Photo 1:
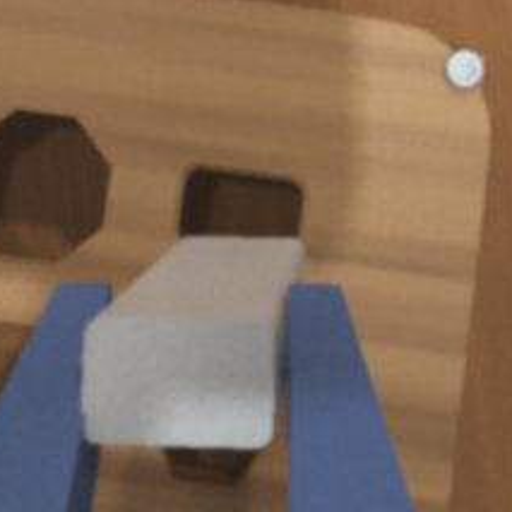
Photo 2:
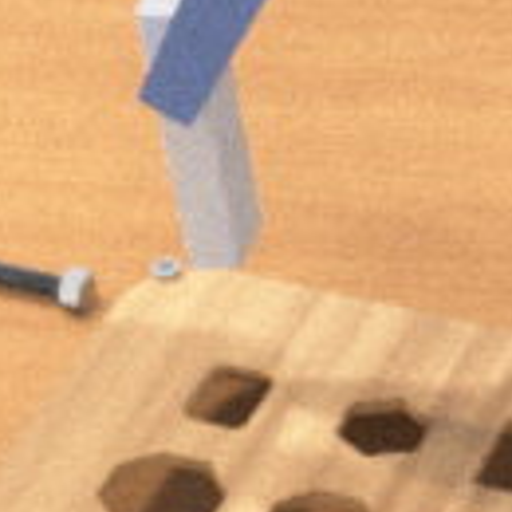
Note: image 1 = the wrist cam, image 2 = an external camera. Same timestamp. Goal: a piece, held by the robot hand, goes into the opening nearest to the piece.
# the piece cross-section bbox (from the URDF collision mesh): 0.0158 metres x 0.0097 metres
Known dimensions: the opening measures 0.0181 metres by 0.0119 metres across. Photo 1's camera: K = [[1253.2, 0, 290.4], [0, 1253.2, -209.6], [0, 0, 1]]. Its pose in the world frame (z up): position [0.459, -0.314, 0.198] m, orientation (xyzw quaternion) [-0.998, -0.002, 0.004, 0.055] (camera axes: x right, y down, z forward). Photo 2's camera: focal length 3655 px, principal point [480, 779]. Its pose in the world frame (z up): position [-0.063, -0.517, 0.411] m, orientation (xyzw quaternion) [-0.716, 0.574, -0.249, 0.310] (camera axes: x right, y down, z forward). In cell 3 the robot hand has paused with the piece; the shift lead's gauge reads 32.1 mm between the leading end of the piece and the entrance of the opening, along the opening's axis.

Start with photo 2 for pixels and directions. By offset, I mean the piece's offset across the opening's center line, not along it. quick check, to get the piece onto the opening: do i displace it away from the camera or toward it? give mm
toward the camera, 1.4 mm

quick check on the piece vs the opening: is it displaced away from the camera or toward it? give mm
away from the camera, 1.4 mm

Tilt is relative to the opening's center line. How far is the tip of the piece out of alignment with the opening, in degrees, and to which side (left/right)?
6.9 degrees, right

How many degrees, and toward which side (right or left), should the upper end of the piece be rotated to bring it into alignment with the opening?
6.9° to the right

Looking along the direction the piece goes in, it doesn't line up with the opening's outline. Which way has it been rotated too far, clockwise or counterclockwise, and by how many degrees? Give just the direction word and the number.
counterclockwise 7.4

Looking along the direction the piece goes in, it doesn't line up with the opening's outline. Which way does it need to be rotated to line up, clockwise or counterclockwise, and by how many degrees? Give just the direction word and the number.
clockwise 7.4

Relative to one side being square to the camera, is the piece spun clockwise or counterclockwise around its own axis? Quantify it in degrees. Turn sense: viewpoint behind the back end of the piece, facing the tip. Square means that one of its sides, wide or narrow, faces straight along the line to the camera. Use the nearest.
Clockwise, 22.2°

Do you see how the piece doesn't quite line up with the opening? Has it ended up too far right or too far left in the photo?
It's ended up too far right.

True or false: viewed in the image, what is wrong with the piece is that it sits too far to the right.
True
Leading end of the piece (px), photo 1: [240, 278]
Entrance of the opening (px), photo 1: [240, 216]
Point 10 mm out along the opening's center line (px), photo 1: [236, 233]
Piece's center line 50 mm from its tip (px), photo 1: [181, 374]
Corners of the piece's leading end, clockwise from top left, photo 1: [177, 236], [304, 238], [304, 322], [175, 319]
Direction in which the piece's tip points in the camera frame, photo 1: [0.06, 0.22, 0.97]
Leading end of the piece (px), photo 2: [226, 242]
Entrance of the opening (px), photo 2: [231, 392]
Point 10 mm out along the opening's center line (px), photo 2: [228, 348]
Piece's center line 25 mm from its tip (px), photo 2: [202, 124]
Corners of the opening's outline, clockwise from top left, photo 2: [220, 358], [280, 371], [242, 428], [181, 414]
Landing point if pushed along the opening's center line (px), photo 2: [234, 388]
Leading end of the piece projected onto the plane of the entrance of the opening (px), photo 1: [250, 218]

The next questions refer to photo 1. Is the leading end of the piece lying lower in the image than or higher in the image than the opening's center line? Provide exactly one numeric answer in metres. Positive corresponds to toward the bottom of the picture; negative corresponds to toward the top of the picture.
0.0003
